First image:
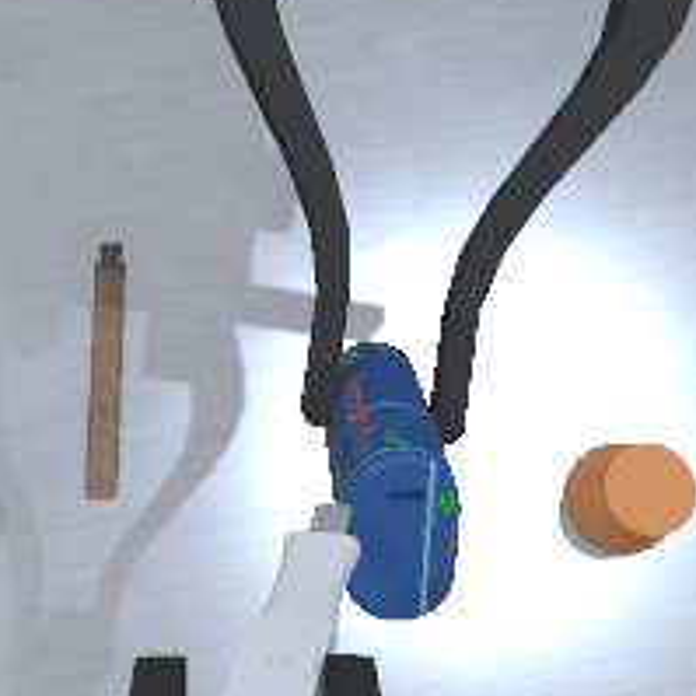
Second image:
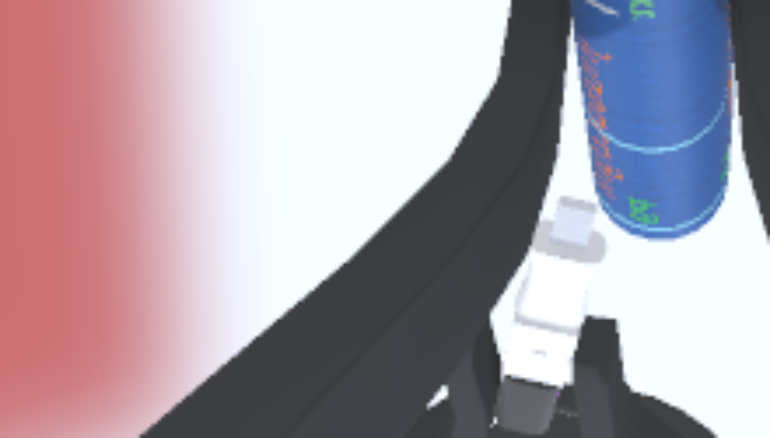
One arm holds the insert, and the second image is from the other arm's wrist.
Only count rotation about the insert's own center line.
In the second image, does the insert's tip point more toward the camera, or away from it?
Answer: toward

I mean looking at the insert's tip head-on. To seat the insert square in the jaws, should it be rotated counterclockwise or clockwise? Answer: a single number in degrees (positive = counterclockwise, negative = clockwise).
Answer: 0

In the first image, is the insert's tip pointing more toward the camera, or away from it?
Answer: away

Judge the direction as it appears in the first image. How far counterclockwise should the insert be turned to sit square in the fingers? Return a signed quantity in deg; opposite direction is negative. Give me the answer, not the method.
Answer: 0
